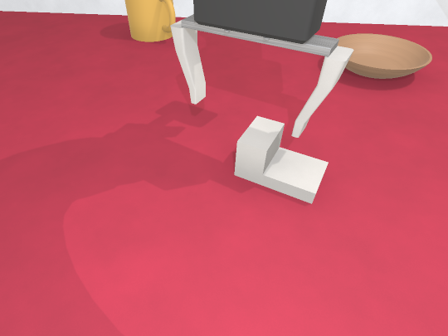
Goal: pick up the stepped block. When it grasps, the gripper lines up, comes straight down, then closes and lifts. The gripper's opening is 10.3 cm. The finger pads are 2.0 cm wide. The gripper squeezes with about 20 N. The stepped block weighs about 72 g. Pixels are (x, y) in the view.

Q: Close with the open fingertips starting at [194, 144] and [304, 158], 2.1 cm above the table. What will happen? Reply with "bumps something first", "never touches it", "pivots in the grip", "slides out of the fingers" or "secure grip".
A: secure grip
